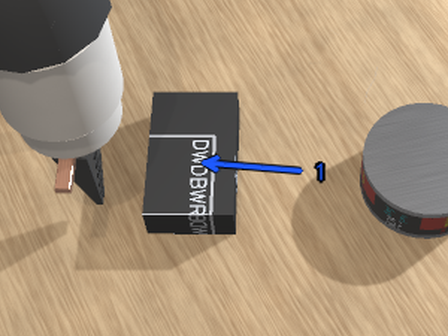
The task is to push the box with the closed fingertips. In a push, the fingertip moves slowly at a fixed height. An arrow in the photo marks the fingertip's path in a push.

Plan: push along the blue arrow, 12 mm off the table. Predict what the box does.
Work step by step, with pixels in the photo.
The push goes from (299, 170) to (204, 162).
In the photo, it goes mostly left.
The center of mass is at (193, 161).
The push's line passes through the center of mass.
Pushing left, through the center of mass, slides it with almost no turn.
Answer: It slides along with almost no turn.
